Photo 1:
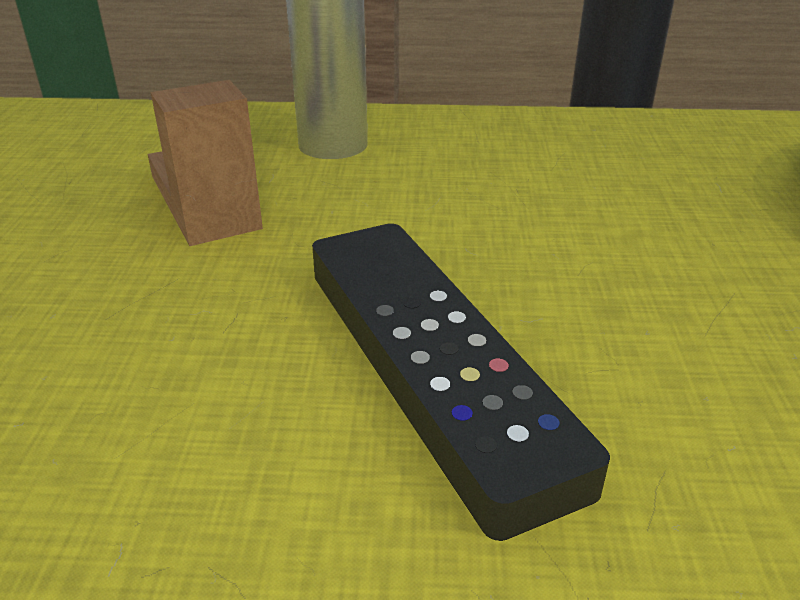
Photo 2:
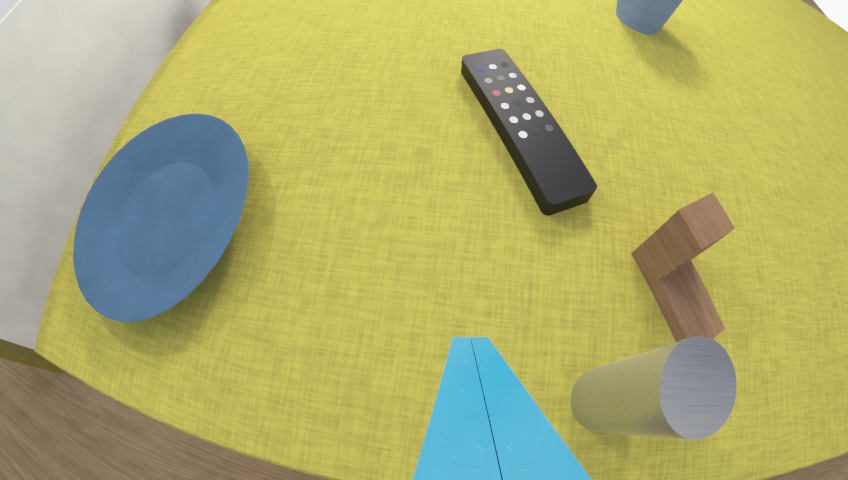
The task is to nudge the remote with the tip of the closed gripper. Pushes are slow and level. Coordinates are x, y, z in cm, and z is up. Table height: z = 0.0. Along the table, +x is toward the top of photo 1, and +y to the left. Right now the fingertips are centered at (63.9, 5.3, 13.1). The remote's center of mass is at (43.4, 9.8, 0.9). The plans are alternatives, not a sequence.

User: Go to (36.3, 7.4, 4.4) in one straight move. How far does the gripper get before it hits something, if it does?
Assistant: All the way

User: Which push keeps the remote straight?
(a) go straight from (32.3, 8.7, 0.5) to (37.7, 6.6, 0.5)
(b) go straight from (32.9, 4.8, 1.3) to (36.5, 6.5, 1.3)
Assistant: (b)
